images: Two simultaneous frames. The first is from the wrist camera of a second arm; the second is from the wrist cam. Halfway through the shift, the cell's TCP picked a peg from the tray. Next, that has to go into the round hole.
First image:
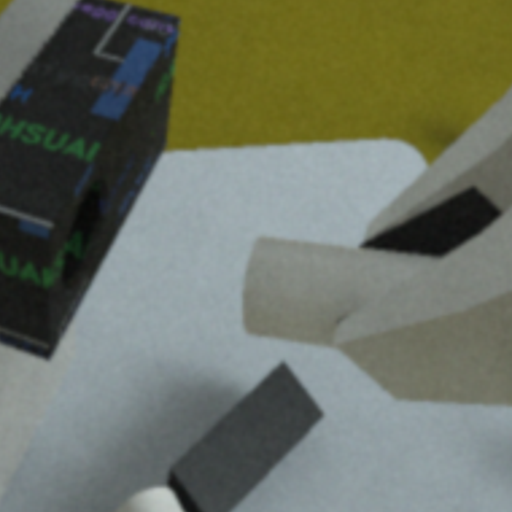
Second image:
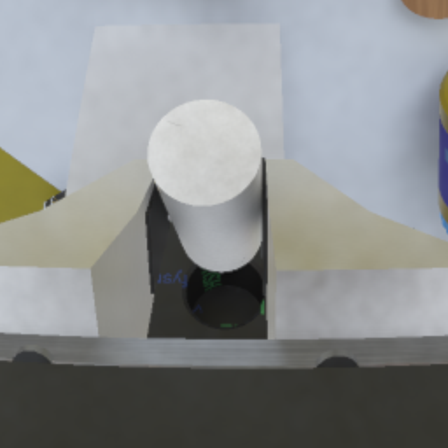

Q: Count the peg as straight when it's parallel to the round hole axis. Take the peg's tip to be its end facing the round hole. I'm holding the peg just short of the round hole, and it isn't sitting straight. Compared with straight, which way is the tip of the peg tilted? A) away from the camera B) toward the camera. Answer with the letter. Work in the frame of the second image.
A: A

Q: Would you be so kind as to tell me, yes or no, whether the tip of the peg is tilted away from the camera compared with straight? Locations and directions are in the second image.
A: Yes

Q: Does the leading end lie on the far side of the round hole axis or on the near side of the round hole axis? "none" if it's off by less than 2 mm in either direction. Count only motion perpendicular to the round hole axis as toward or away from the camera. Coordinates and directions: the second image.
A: none

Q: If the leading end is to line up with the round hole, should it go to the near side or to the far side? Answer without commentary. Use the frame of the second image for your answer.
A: Far side

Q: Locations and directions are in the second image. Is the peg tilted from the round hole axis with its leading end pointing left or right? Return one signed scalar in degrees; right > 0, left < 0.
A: +2
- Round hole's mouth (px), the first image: [85, 233]
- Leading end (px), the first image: [255, 285]
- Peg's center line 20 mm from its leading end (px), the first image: [361, 300]
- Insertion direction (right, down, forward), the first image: [-0.92, -0.28, 0.27]
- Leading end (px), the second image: [221, 231]
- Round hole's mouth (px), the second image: [224, 289]
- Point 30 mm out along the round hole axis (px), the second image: [220, 238]
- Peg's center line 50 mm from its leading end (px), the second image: [204, 152]
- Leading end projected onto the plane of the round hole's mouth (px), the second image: [226, 293]
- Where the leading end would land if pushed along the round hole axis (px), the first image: [84, 230]
